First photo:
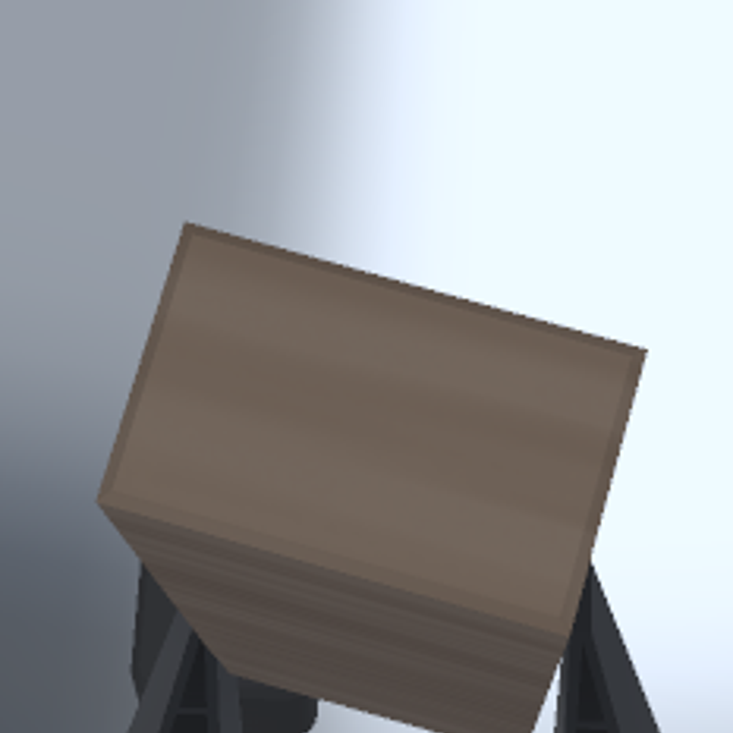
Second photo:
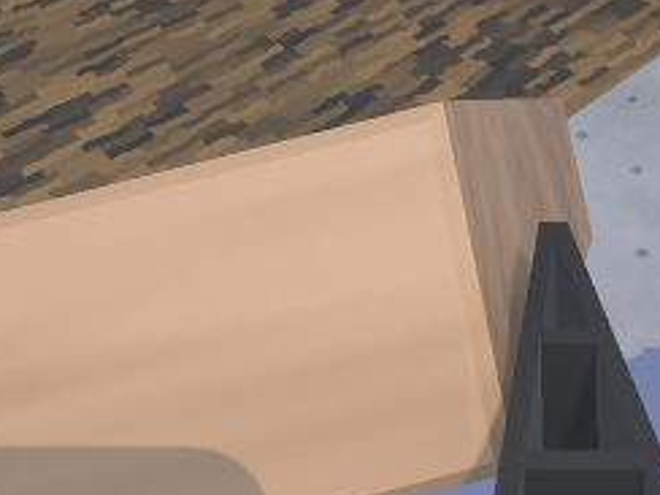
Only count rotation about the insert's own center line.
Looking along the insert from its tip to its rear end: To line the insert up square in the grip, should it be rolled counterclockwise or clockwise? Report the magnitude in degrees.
Counterclockwise, 13.8°

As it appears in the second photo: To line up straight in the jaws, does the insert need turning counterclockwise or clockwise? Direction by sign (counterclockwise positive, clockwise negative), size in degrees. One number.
-13.8

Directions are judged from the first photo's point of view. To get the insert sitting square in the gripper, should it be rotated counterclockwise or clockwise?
Counterclockwise

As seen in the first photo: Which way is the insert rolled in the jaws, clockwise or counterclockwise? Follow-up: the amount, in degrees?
Clockwise, 13.8°
